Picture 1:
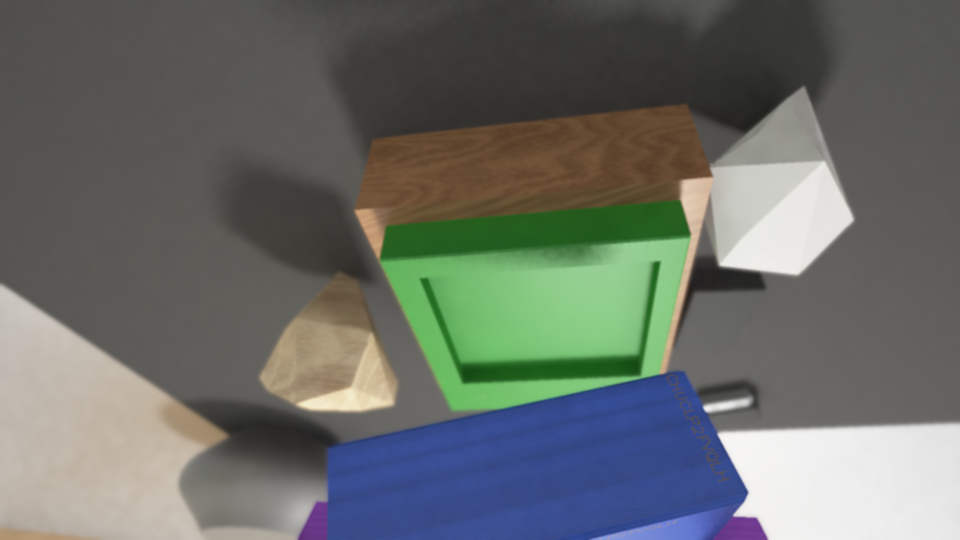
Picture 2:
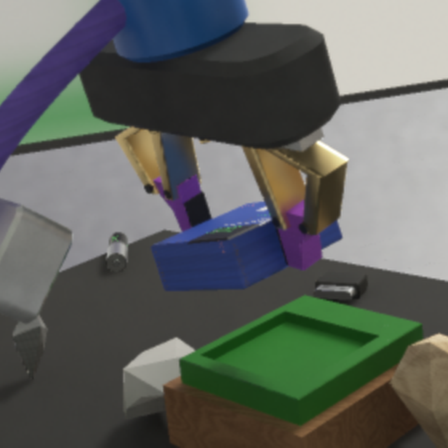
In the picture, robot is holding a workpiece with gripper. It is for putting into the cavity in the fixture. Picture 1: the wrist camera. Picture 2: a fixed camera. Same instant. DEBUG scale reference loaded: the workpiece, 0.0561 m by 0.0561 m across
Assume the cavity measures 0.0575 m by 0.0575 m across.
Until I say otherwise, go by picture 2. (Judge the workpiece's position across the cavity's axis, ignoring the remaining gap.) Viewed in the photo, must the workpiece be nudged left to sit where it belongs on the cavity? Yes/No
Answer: No
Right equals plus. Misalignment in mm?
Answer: -11.8 mm
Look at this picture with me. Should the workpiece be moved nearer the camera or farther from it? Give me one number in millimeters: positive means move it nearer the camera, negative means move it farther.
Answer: -20.3 mm
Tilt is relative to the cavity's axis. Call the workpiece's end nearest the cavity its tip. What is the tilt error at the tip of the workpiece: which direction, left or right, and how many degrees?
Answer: Right, 11°
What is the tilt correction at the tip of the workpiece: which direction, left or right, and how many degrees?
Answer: Left, 11°
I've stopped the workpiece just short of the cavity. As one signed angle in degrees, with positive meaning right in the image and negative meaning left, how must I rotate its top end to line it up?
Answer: 11°
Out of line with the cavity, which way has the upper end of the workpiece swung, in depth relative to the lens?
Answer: Away from the lens
